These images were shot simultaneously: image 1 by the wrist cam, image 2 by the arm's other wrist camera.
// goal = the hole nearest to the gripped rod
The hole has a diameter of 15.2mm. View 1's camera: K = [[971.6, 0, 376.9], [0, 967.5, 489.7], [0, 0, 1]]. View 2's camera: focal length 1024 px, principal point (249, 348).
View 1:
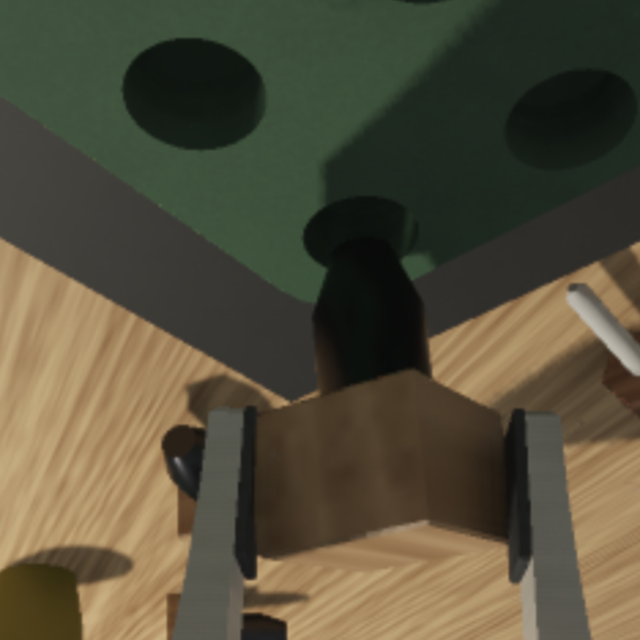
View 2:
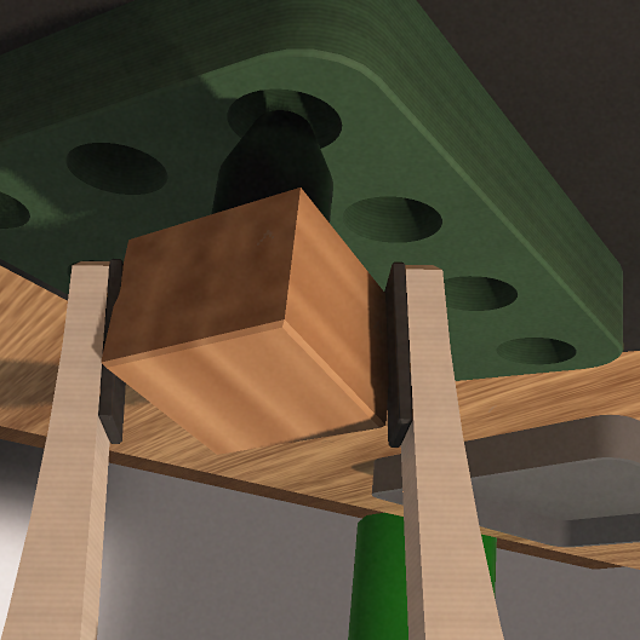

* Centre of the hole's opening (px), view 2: (284, 122)
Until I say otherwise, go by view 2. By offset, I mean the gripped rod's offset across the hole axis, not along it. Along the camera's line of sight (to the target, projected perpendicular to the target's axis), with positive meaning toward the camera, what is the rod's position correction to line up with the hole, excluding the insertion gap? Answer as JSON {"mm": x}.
{"mm": -0.7}
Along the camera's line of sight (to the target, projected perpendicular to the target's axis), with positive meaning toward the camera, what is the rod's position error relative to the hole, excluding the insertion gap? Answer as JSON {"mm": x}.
{"mm": 0.7}
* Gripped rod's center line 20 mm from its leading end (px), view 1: (376, 396)
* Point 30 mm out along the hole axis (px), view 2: (258, 334)
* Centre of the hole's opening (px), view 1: (361, 236)
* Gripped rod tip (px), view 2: (282, 132)
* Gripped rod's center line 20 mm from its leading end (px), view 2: (265, 254)
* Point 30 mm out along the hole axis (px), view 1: (381, 438)
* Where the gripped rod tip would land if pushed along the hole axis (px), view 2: (284, 119)
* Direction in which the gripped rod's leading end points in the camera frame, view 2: [0.12, -0.85, 0.52]
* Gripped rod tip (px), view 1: (362, 251)
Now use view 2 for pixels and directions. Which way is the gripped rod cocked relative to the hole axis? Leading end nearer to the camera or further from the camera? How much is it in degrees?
12° further
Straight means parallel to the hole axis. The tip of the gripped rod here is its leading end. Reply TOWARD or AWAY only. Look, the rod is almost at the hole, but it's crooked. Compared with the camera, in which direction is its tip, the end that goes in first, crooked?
AWAY
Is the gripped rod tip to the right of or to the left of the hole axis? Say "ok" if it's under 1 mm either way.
ok
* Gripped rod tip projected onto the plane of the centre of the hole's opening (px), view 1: (361, 240)
